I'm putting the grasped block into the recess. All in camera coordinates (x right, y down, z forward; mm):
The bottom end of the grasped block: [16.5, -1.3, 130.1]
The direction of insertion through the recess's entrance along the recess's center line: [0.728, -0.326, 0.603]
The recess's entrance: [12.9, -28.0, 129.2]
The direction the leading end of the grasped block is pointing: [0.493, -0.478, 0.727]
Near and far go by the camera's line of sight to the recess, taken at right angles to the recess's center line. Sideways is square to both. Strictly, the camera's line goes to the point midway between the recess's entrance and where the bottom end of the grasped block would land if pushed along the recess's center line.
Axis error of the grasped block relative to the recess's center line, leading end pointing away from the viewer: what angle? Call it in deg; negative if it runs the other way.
+12
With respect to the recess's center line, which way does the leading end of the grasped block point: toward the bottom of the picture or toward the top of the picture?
Up
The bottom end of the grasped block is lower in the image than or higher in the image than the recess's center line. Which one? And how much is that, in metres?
Lower, 0.0262 m
